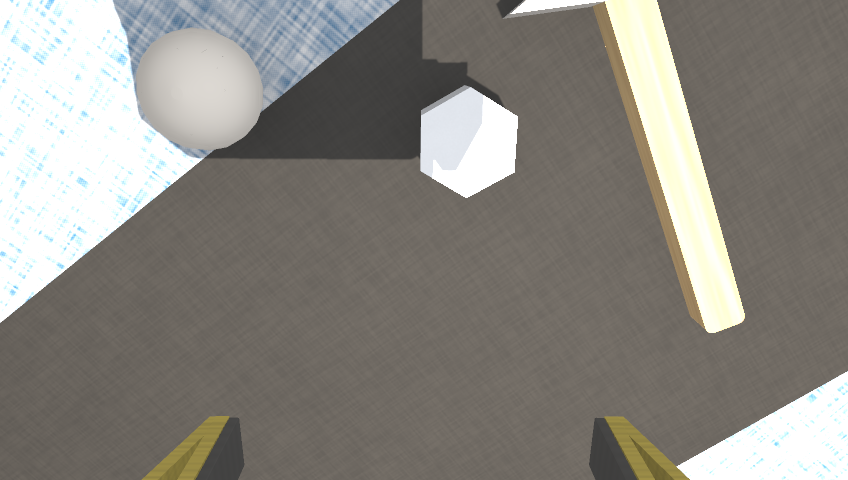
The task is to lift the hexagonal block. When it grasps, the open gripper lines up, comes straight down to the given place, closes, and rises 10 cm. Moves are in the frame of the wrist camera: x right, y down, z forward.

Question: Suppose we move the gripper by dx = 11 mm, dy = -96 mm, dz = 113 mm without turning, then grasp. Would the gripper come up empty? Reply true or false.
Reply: true

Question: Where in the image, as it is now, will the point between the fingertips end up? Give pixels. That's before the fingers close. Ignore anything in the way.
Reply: [450, 82]
